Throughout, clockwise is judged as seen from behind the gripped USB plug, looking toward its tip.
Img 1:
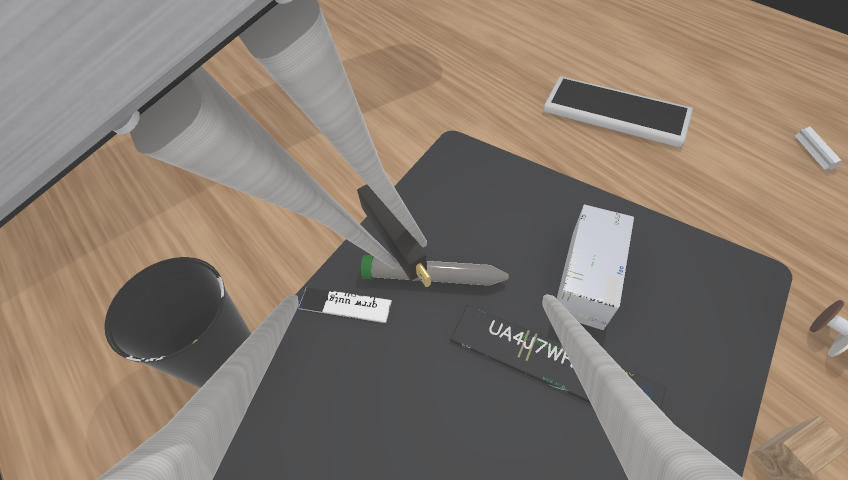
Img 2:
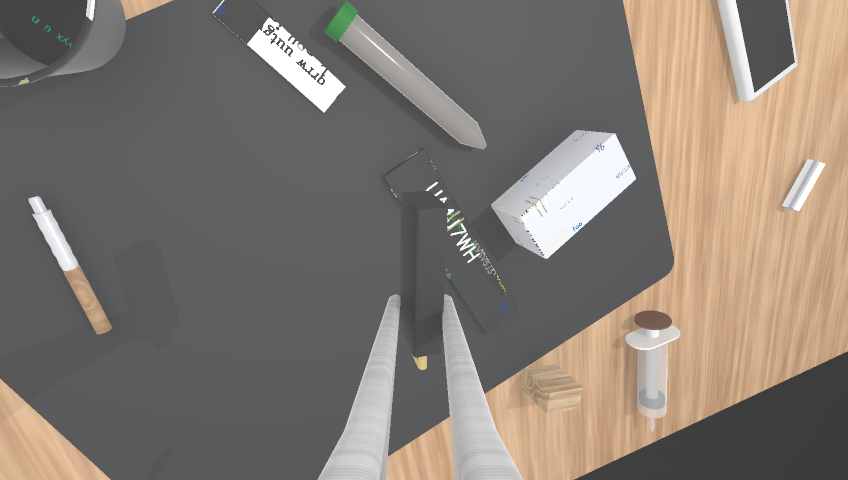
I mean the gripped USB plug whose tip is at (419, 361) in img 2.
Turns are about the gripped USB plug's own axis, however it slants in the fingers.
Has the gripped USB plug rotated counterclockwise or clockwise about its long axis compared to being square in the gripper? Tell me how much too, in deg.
Counterclockwise, 17 degrees
